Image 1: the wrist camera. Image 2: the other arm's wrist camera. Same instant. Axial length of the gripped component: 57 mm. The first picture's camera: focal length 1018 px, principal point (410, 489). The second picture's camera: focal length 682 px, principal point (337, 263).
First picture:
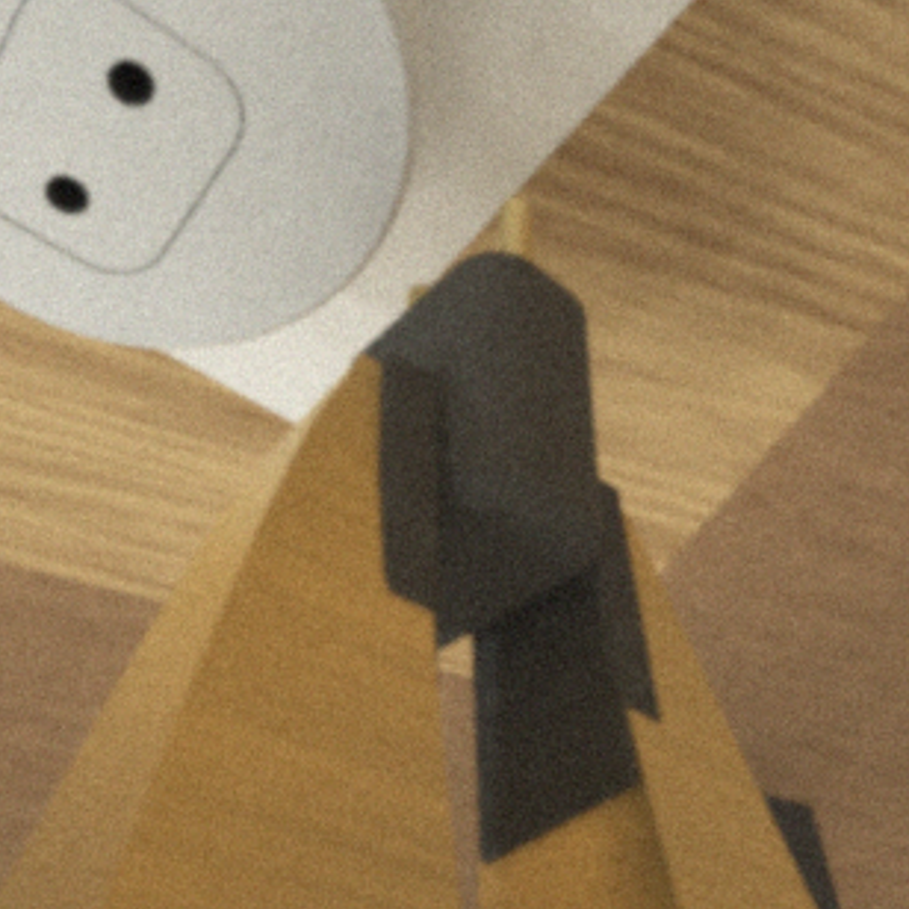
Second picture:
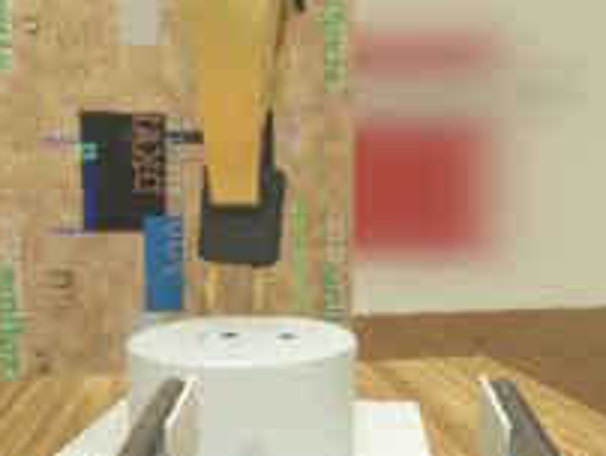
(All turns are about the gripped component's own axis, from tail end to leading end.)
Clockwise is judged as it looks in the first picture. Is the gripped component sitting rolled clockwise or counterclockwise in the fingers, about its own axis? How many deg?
clockwise, 3°
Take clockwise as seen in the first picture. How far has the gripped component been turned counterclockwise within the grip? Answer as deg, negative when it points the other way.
-3
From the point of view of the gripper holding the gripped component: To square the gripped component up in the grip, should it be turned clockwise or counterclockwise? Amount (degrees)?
counterclockwise, 3°
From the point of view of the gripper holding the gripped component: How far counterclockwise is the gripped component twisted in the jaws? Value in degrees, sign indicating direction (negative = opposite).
-3
